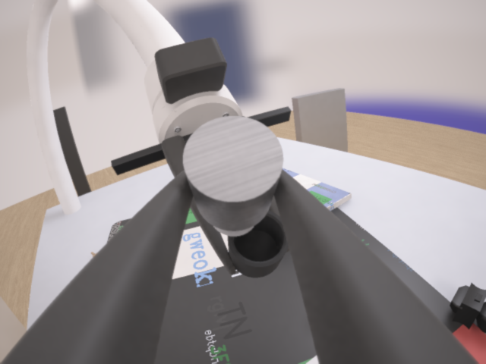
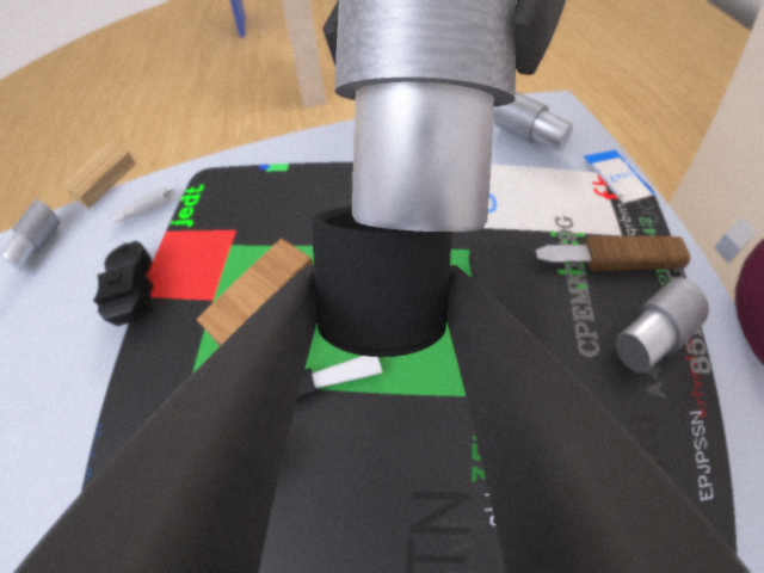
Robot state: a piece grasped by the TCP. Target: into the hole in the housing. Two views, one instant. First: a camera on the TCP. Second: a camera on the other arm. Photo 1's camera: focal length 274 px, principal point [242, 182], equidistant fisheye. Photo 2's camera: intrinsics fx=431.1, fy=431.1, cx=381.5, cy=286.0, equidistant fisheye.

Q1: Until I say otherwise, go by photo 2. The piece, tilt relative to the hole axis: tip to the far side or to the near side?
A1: Near side

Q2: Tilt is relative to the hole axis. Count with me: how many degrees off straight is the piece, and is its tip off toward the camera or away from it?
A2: 5 degrees, toward the camera.

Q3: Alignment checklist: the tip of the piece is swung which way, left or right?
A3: left

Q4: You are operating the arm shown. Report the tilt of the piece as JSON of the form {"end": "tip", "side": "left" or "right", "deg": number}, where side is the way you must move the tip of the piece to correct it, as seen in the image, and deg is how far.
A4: {"end": "tip", "side": "right", "deg": 2}

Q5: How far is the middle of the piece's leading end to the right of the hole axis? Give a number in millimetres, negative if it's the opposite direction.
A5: +7.4

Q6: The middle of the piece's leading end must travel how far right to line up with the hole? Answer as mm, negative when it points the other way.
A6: -7.4

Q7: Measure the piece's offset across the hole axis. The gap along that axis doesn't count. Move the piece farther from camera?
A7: Yes
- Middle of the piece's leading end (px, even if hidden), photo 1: [233, 212]
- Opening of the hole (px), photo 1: [258, 236]
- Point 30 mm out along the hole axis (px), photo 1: [264, 209]
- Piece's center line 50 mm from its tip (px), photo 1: [233, 161]
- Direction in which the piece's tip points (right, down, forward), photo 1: [-0.03, 0.44, 0.90]
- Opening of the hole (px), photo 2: [382, 216]
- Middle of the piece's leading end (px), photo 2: [419, 221]
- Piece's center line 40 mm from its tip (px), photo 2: [427, 8]
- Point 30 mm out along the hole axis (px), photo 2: [382, 76]
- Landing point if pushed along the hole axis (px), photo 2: [419, 233]
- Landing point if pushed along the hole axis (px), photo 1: [233, 214]
